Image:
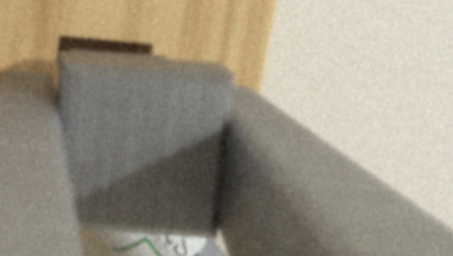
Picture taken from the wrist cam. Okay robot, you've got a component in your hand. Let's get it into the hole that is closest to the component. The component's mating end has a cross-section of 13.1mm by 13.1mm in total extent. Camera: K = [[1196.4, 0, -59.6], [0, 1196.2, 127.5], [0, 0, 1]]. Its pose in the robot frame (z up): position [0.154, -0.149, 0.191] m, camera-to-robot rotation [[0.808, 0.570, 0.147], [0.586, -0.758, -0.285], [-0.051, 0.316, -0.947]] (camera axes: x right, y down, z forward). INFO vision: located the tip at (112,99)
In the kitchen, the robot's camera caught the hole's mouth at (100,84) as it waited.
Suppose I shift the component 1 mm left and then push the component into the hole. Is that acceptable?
No. Tilt the component's back end 2 degrees left and 7 degrees farther from the camera, pivoting on its tip. Then make that move, and slide it straight in.

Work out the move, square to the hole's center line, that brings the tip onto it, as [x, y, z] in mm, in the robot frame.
[-0.6, -0.9, 0.0]

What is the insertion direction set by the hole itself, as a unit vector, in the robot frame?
[0.00, 0.00, -1.00]

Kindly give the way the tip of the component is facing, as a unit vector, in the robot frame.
[0.08, -0.11, -0.99]

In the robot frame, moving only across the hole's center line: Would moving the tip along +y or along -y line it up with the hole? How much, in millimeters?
-y, 1 mm

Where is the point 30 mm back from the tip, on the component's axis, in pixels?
(136,142)

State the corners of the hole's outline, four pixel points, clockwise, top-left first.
(59,35), (153,43), (140,132), (48,124)

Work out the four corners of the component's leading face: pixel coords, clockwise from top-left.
(68,49), (165,55), (155,149), (61,142)

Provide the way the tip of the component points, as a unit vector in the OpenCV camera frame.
[0.05, -0.18, 0.98]

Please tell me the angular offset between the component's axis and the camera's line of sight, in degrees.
11 degrees

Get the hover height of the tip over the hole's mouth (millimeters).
9 mm

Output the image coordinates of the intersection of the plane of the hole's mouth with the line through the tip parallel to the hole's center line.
(107,82)
